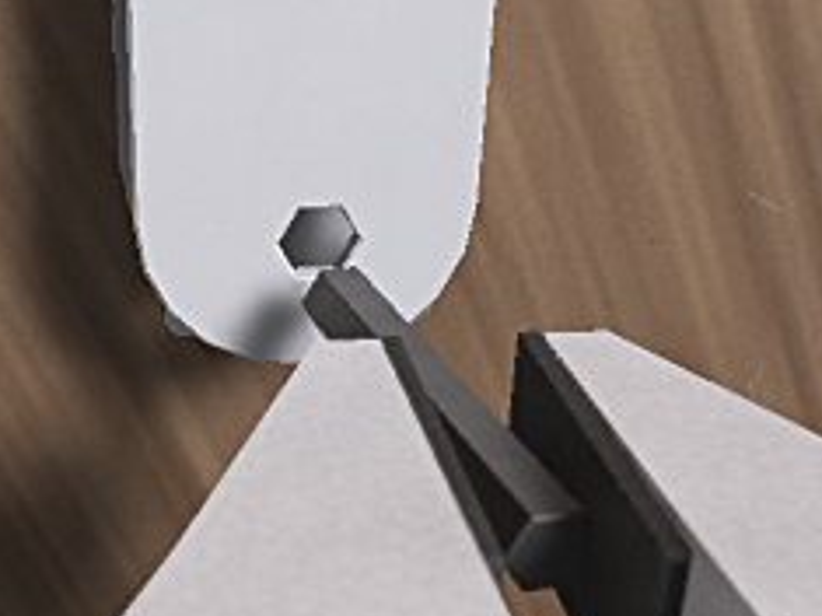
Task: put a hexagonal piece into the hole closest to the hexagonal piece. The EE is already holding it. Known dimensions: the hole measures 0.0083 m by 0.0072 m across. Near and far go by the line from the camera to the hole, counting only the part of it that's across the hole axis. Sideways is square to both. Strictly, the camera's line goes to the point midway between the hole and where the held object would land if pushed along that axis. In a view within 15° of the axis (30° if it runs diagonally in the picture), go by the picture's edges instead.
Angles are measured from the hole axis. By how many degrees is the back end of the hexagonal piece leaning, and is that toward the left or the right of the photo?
6°, toward the right.
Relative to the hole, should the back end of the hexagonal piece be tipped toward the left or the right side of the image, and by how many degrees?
Toward the left side, 6 degrees
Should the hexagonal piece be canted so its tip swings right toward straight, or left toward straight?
Right
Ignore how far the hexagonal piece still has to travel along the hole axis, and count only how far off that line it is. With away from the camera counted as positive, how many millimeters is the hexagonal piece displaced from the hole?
2 mm
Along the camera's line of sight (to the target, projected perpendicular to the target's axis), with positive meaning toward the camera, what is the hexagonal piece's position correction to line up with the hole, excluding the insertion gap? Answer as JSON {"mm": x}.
{"mm": 2}
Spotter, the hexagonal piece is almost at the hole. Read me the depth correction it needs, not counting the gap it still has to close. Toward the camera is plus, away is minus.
+2 mm
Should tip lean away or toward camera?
away
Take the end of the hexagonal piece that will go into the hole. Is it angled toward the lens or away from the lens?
Toward the lens
